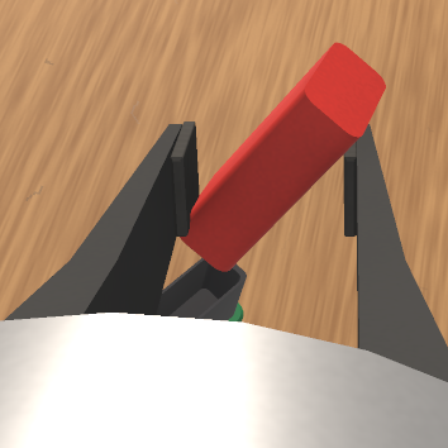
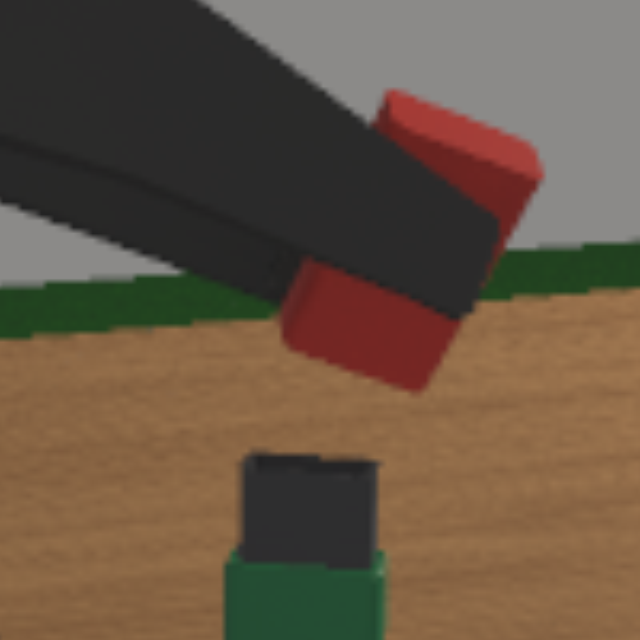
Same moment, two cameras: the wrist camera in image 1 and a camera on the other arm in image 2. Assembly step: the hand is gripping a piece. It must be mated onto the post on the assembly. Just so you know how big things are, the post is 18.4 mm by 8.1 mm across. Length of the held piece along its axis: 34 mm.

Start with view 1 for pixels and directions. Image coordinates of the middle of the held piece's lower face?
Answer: x=221, y=220

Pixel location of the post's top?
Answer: x=195, y=292

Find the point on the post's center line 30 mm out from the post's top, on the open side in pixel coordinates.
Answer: x=222, y=195

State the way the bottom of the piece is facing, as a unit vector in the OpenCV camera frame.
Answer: [-0.61, 0.66, 0.44]

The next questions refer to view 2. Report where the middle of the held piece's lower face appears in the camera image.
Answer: x=351, y=352

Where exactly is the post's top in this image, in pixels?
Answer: x=309, y=464

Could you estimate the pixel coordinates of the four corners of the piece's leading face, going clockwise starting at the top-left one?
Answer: x=276, y=306, x=417, y=356, x=426, y=399, x=281, y=349

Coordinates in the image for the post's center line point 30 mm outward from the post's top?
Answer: x=315, y=242

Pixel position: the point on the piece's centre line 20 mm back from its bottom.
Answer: x=417, y=226

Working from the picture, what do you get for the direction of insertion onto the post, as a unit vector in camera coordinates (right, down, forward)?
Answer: [-0.02, 0.91, 0.40]

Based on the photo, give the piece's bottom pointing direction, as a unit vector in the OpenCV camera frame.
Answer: [-0.40, 0.71, 0.59]

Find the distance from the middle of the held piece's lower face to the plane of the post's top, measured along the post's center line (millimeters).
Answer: 15.2

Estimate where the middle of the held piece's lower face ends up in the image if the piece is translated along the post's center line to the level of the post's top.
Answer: x=348, y=462

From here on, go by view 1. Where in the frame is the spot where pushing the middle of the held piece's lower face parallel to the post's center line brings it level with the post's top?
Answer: x=208, y=267

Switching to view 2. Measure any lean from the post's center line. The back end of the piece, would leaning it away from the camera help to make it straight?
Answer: Yes

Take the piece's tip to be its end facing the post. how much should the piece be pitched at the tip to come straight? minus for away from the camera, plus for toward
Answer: +15°

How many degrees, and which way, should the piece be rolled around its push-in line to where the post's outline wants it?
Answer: 17° clockwise.

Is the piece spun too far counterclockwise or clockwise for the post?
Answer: Counterclockwise

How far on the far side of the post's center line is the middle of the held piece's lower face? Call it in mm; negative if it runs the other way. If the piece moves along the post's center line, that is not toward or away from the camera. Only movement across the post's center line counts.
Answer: 1.3

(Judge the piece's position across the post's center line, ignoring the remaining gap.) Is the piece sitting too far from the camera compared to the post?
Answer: Yes

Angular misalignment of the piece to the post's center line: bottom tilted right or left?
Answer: left

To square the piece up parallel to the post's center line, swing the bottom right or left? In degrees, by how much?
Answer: 23° right

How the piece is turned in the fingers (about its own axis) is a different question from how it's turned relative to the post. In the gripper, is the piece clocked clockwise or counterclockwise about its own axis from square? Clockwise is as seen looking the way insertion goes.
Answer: clockwise
